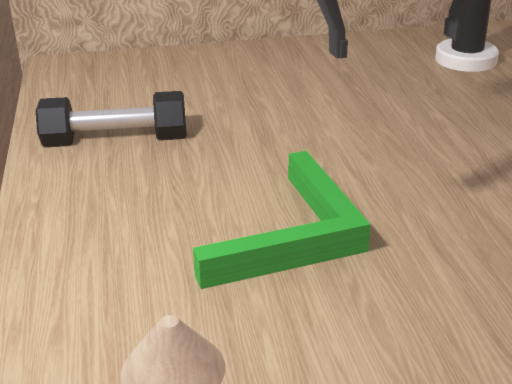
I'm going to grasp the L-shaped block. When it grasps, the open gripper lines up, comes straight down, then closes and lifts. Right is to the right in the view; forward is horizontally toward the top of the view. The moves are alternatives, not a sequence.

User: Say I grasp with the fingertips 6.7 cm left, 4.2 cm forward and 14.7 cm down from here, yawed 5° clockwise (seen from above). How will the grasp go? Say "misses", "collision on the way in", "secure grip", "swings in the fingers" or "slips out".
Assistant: misses

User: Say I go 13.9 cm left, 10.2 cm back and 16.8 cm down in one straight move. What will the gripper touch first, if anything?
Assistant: The L-shaped block

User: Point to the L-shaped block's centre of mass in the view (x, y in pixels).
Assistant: (301, 223)

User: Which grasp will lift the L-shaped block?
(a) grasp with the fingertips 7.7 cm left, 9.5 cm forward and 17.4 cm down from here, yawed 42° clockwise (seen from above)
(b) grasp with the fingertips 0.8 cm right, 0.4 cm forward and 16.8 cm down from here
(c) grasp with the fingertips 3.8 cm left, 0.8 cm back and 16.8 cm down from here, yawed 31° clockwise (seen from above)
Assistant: (c)

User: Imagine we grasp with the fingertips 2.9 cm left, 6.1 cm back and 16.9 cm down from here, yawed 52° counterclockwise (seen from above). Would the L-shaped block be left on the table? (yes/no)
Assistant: yes

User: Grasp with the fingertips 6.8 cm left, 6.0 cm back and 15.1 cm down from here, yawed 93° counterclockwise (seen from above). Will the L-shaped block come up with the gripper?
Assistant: No

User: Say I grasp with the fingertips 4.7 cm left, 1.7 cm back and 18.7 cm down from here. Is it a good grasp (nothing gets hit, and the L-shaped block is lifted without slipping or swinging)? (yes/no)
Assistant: no
